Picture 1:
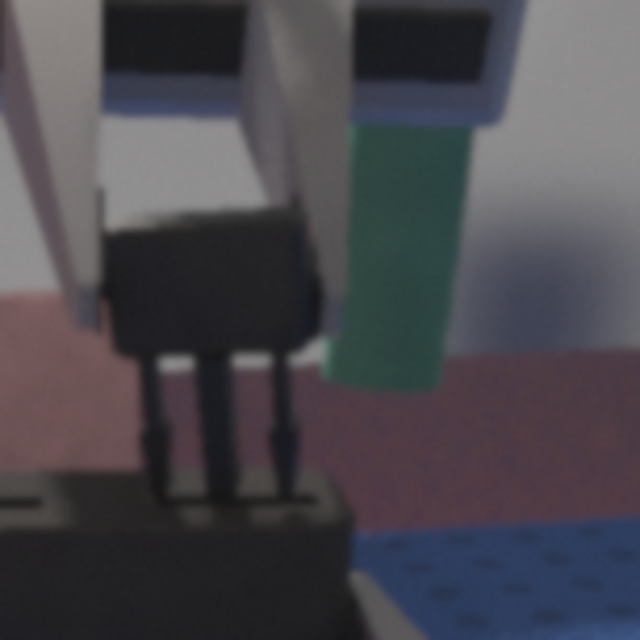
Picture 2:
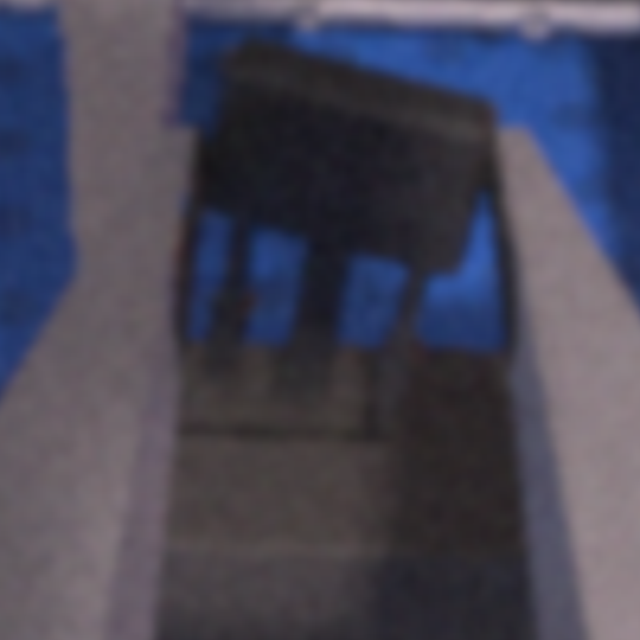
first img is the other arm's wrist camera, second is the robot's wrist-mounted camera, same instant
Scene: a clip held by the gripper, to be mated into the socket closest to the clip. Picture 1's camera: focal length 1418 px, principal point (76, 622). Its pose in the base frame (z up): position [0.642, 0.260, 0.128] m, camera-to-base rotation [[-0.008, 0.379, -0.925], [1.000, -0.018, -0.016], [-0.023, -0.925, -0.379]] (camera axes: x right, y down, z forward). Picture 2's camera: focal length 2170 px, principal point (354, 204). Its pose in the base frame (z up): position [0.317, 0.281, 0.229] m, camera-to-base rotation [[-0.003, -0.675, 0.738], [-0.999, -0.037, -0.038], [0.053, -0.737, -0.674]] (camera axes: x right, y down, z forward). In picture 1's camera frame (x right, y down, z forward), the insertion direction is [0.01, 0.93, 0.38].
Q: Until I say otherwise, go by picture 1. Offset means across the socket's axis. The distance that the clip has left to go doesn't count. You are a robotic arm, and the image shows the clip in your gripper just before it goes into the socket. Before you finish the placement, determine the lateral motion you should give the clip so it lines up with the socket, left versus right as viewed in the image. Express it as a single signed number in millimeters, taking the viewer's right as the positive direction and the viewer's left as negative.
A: +2 mm

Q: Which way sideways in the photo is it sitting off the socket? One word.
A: left

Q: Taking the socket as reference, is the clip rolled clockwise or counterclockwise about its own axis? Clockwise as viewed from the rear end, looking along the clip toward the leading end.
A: clockwise

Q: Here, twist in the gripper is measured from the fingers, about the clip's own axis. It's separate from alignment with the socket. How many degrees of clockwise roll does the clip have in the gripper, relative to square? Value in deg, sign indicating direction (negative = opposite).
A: 15

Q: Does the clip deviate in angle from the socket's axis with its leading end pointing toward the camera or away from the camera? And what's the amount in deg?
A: away, 10°
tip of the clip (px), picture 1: (224, 490)
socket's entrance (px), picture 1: (236, 500)
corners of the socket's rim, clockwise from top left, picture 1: (153, 495), (315, 493), (321, 505), (155, 507)
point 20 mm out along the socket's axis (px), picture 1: (240, 350)
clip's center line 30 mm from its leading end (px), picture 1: (205, 267)
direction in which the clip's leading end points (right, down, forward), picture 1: [0.13, 0.85, 0.51]
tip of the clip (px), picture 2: (303, 396)
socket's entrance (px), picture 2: (284, 417)
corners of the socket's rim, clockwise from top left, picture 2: (173, 393), (396, 399), (397, 441), (170, 435)
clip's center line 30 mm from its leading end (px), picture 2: (351, 138)
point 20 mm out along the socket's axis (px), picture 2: (290, 270)
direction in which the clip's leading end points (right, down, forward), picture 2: [-0.16, 0.82, 0.54]
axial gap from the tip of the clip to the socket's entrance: 2 mm
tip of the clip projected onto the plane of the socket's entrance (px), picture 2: (303, 409)
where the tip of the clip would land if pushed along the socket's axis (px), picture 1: (224, 503)

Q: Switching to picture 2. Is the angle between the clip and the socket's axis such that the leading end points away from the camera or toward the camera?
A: toward
